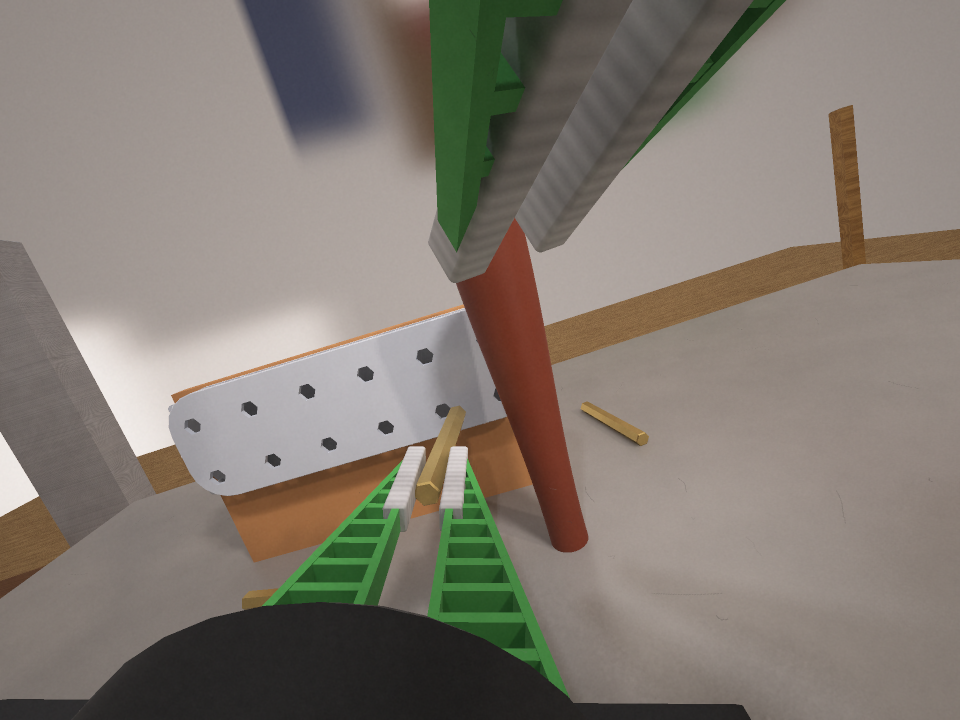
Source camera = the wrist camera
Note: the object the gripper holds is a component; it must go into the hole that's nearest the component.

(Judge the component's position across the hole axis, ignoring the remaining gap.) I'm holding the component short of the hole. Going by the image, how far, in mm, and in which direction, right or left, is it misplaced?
7.1 mm, right
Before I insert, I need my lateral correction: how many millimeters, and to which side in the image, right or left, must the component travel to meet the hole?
7.1 mm, left
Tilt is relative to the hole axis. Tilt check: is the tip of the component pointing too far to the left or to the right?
right
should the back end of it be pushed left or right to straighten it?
right
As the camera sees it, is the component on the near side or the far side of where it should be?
the near side
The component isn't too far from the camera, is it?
No, it isn't.
